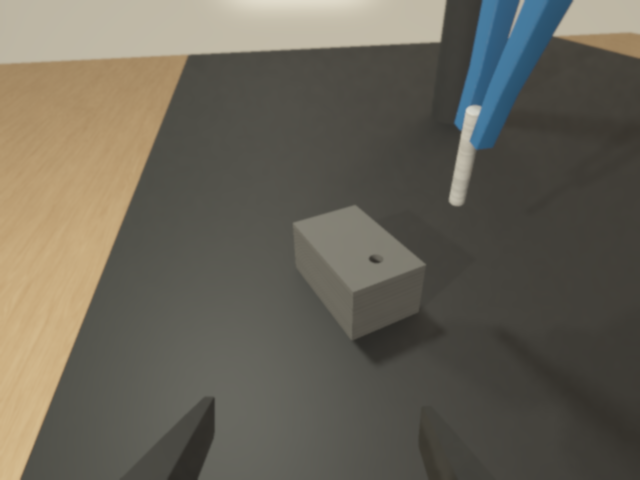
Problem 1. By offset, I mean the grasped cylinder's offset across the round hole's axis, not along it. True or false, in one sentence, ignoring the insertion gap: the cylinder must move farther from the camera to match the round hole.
False, it must not move farther from the camera.
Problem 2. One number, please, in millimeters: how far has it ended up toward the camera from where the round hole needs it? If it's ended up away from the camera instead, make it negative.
-19.9 mm
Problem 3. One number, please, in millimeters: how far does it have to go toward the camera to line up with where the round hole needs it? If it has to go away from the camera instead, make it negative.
+19.9 mm
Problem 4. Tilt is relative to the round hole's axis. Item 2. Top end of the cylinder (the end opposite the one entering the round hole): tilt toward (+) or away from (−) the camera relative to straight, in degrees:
15°
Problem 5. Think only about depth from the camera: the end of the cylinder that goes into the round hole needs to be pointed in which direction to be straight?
Toward the camera
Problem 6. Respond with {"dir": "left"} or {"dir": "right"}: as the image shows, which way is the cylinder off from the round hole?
{"dir": "right"}
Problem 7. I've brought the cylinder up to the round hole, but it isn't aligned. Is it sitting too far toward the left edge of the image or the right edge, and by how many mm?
The right edge, 39.6 mm
